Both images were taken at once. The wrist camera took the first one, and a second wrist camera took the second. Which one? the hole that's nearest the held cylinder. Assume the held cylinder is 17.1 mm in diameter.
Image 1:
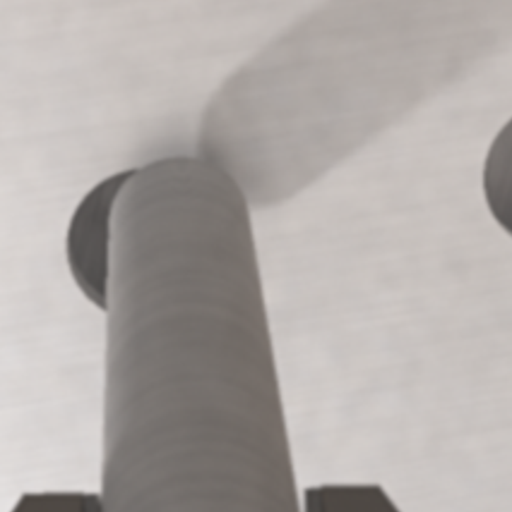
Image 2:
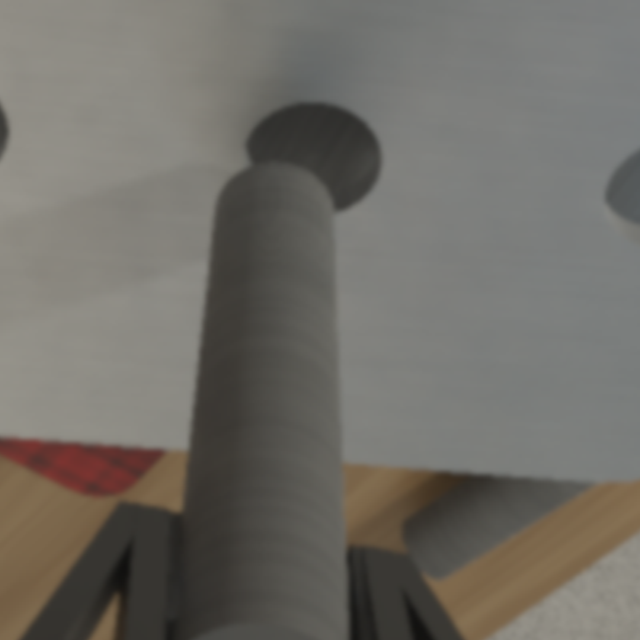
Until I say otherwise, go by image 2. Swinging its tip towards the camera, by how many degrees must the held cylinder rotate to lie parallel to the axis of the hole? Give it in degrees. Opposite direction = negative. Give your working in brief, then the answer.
If it were straight, the held cylinder would be seen about 37° from end-on
It's seen about 30° from end-on
Its back end leans 37 - 30 = 7° towards the camera, so its tip points away from the camera
Answer: 7
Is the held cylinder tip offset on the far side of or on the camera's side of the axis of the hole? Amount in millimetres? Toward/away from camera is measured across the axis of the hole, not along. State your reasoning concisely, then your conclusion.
Image 2: tip at [274, 215], hole at [312, 160]
Image 1: tip at [179, 222], hole at [146, 245]
Let g be the gap along the axis, d the offset away from image 2's camera, and s the offset to the right in image 2
s ≈ -5.3 mm
In image 2 it looks 7.8 mm out along the axis: 0.57 g + 0.82 d + 0.02 s = 7.8
In image 1 it looks -3.0 mm out along the axis: 0.27 g - 0.92 d + 0.28 s = -3.0
Solving: g = 8.1 mm, d = 4.0 mm
Answer: 4.0 mm to the far side
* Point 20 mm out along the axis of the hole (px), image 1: [144, 292]
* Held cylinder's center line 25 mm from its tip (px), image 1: [185, 308]
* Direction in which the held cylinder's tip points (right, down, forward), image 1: [-0.10, -0.28, 0.95]
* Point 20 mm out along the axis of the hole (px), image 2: [311, 245]
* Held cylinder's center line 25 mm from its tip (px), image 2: [270, 312]
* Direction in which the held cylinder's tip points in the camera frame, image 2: [-0.03, -0.46, 0.89]
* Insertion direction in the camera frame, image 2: [-0.01, -0.57, 0.82]
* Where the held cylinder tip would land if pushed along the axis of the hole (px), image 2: [275, 182]
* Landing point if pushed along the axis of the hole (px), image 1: [179, 206]
